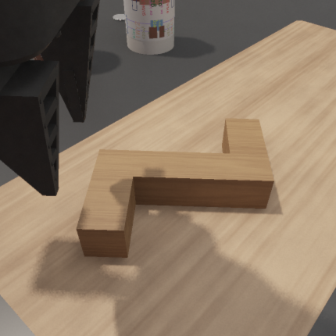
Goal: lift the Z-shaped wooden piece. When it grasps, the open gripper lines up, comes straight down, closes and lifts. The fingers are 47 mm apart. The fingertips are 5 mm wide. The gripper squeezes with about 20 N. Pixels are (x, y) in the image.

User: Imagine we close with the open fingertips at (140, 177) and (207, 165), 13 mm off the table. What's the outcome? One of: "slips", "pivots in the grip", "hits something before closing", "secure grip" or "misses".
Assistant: hits something before closing
